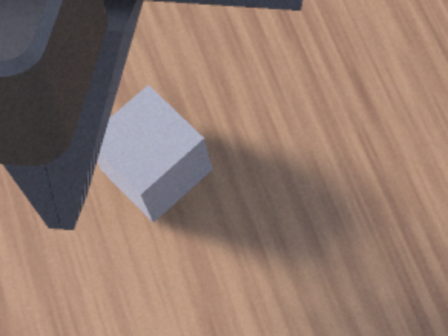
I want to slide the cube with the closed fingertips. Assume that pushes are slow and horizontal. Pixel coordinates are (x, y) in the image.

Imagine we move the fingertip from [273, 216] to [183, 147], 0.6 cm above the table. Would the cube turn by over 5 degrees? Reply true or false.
true
